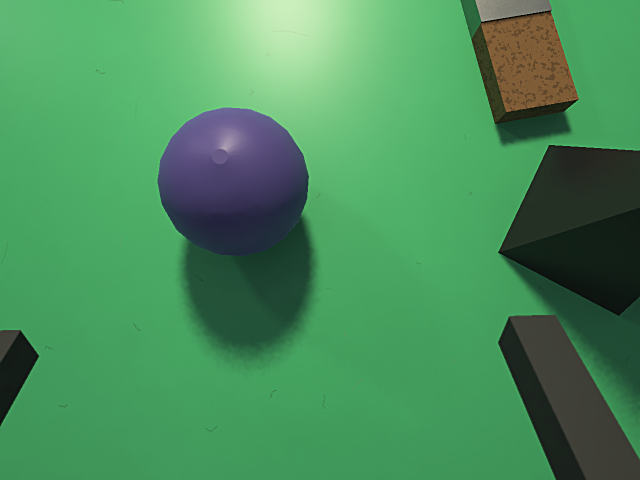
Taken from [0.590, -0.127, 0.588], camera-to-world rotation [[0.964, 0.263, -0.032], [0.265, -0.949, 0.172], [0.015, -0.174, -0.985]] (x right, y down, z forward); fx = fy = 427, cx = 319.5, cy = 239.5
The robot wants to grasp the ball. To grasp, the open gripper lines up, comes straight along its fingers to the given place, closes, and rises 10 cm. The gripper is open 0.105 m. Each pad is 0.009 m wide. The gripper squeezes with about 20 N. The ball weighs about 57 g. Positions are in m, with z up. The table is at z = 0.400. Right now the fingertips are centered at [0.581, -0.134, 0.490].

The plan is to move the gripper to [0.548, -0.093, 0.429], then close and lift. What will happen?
It's held firmly, and lifts cleanly.

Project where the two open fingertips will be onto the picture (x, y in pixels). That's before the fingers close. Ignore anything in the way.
[94, 202] and [368, 196]

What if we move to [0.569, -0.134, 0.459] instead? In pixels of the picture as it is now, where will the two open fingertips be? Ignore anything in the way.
[61, 322] and [416, 312]

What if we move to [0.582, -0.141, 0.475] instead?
[61, 364] and [472, 352]

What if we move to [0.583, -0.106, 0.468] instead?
[127, 241] and [493, 232]

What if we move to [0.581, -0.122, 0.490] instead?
[52, 288] and [511, 276]

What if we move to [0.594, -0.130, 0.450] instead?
[156, 332] and [487, 323]
